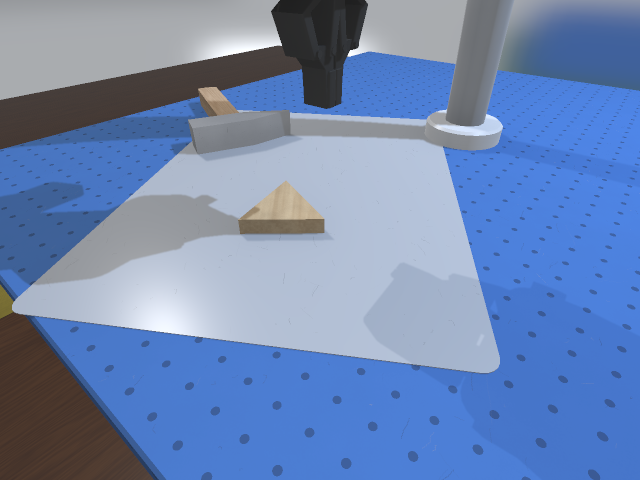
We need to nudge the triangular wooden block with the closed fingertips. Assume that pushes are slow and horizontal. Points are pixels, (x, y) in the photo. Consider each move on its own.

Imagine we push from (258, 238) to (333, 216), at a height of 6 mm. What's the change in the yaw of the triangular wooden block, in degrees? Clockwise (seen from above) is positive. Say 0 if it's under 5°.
-23

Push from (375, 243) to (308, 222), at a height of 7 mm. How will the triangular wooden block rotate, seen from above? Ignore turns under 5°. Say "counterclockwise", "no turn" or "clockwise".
no turn
